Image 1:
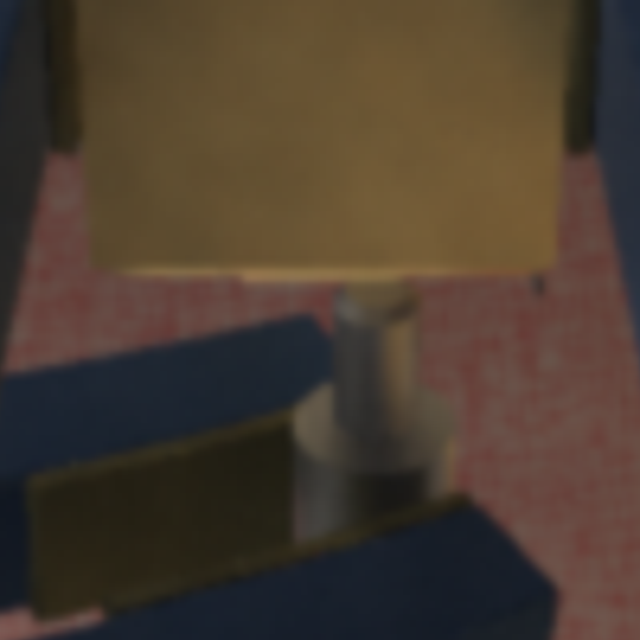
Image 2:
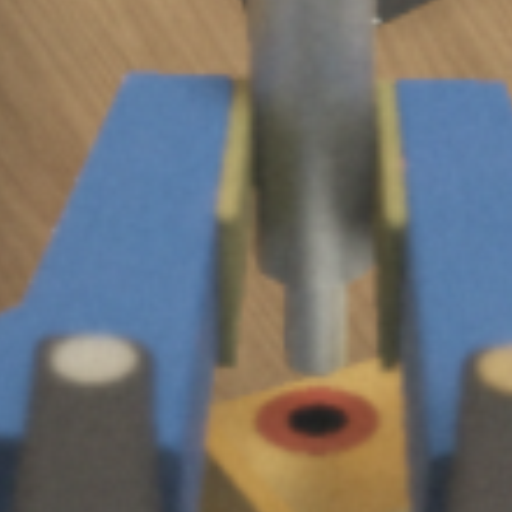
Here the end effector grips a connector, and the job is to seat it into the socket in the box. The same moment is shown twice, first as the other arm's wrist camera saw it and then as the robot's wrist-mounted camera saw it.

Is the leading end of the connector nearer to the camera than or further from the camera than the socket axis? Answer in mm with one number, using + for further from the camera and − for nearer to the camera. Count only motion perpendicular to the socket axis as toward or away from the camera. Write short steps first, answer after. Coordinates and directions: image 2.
Image 2: tip at [316, 366], socket at [317, 420]
Image 1: tip at [377, 289], socket at [396, 197]
Let g be the gap along the axis, d the offset away from image 2's camera, and s the offset to the right in image 2
s ≈ 0.0 mm
In image 2 it looks 4.8 mm out along the axis: 0.83 g + 0.56 d = 4.8
In image 1 it looks -1.0 mm across the axis (right is positive): 0.87 d - 0.49 s = -1.0
Solving: g = 6.6 mm, d = -1.1 mm
Final answer: -1.1

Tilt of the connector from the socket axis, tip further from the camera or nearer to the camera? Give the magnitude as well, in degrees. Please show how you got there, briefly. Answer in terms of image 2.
Tip at [316, 366]
30 mm back along its center line: [311, 53]
If it were straight, that would be at [311, 53]
The difference has a component of 0.0 px further from the camera
At about 4.17 px/mm, that's 0.0 / 4.17 = 0.0 mm
Its tail end leans asin(0.0 / 30) = 0° that way
Final answer: 0 degrees

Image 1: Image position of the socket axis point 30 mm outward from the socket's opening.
[388, 553]

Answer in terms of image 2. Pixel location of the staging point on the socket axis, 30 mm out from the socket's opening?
[312, 122]

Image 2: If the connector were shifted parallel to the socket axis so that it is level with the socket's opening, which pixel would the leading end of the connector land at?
[317, 427]

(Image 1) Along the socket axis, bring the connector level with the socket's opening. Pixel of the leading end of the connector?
[378, 202]

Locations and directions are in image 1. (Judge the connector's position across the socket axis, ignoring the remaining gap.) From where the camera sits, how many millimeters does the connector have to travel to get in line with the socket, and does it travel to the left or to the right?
1.1 mm, to the right

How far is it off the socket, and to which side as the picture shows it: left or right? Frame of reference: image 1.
1.1 mm to the left

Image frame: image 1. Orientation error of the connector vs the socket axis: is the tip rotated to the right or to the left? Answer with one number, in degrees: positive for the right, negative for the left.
0
